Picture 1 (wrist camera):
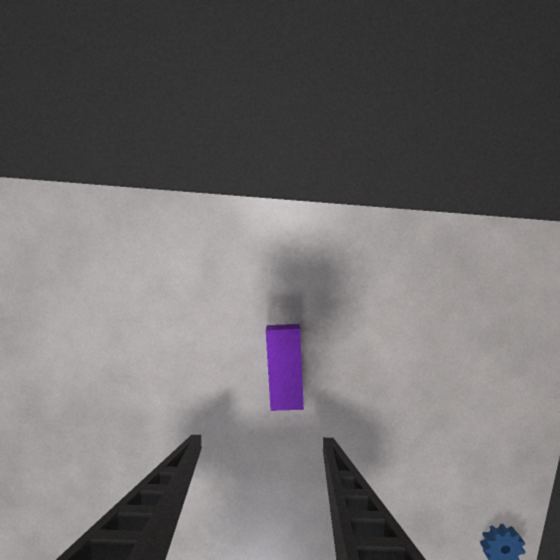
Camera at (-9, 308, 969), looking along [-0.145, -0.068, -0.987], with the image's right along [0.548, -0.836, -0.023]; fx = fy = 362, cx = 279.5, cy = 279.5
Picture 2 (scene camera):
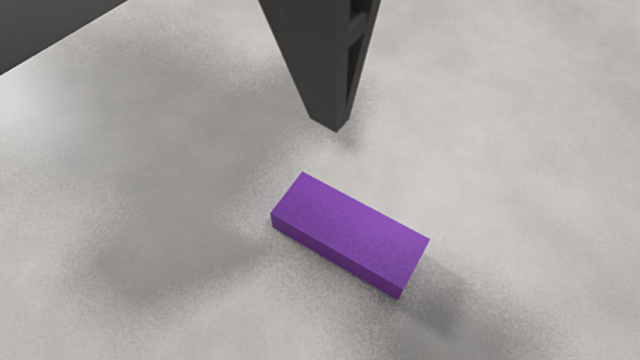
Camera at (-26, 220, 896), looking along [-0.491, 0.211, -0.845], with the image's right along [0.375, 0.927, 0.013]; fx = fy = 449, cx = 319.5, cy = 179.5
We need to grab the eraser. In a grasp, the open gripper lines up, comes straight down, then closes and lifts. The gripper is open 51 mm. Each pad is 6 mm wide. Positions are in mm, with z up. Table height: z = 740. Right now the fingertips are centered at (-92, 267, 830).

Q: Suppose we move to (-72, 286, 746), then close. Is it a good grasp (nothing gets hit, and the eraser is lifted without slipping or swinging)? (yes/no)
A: no

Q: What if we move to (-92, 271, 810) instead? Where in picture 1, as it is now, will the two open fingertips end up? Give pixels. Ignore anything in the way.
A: (204, 412) and (311, 414)

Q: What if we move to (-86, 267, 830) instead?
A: (208, 431) and (330, 434)

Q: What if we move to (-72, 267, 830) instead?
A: (226, 405) and (349, 408)

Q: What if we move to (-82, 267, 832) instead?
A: (212, 426) and (337, 429)

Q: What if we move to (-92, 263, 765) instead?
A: (232, 380) and (318, 381)
